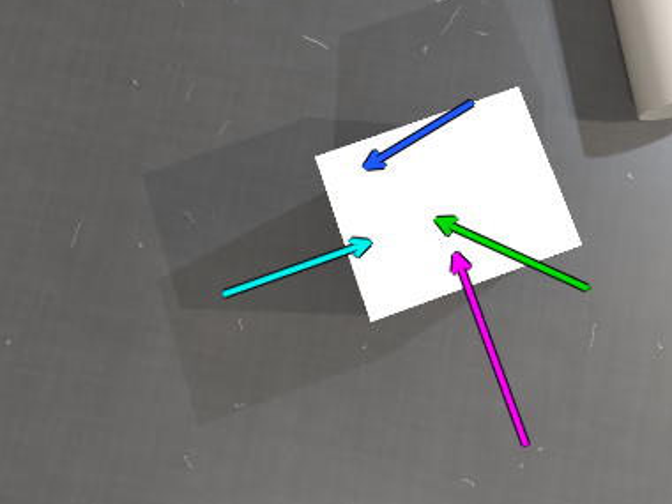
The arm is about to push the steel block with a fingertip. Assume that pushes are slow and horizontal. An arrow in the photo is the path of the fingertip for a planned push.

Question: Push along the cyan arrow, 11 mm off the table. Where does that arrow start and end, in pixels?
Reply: From (225, 293) to (368, 242)

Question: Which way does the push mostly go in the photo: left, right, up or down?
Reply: right

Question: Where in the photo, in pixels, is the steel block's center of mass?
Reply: (439, 212)

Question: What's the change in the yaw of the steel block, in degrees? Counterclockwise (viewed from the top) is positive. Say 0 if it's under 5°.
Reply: 0
